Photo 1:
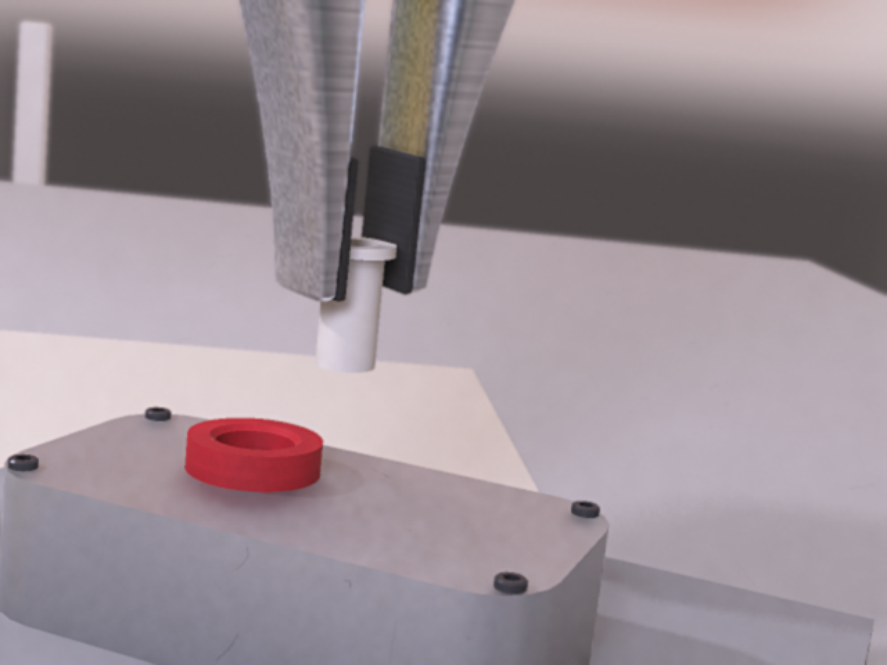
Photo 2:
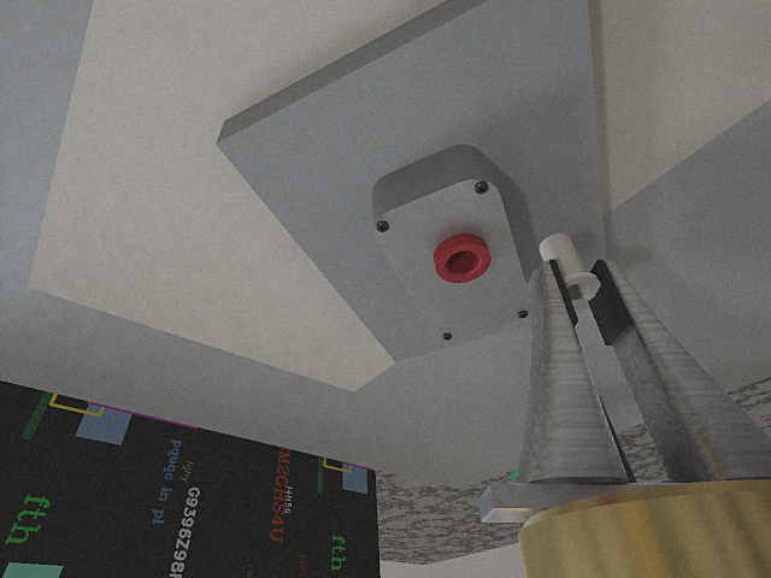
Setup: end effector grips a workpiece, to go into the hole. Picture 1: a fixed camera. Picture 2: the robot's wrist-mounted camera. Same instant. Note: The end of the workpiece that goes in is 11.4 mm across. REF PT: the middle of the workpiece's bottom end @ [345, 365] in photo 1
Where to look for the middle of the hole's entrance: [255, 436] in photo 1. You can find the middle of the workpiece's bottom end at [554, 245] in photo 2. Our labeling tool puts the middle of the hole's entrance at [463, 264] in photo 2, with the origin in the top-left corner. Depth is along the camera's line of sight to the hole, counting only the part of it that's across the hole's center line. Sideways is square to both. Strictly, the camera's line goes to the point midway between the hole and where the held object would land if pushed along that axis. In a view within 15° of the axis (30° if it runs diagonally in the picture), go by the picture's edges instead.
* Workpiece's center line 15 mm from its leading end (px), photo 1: [351, 288]
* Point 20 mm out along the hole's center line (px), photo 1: [265, 320]
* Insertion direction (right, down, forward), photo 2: [-0.04, -0.75, 0.66]
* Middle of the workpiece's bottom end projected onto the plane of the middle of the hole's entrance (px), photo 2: [549, 234]
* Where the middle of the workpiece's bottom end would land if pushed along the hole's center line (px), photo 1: [342, 397]
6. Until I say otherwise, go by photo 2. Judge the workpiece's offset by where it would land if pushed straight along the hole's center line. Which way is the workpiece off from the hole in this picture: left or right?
right
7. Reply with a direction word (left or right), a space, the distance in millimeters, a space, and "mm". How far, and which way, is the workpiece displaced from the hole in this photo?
right 34.7 mm
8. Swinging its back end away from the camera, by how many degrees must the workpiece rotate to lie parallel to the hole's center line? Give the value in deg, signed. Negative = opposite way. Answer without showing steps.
0
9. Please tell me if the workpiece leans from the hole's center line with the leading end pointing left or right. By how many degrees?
1 deg right
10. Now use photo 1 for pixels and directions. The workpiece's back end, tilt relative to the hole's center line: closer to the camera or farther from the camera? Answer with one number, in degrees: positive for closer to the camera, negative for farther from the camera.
0
